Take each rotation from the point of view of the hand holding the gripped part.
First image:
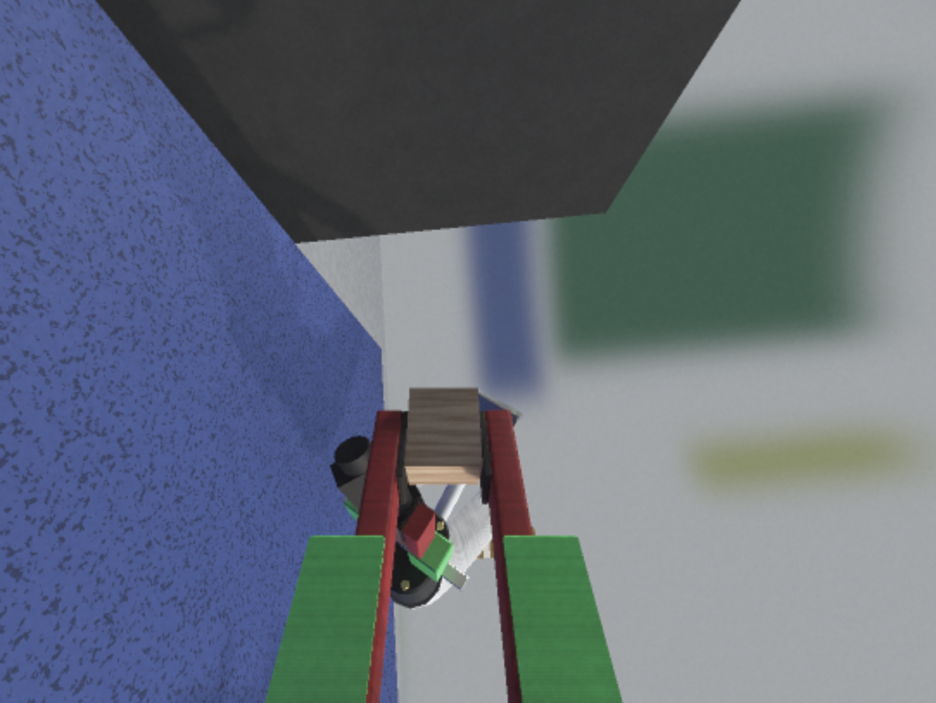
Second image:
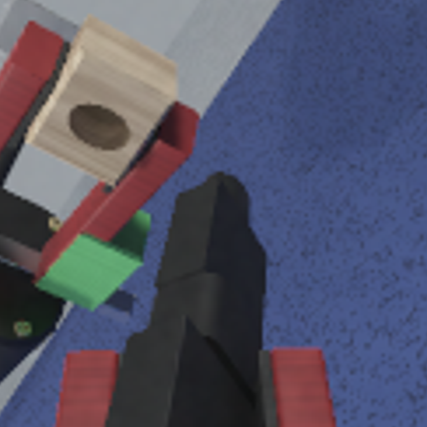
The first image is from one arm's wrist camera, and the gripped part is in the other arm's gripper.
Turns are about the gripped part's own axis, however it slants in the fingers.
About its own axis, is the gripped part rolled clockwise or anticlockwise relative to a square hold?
Anticlockwise
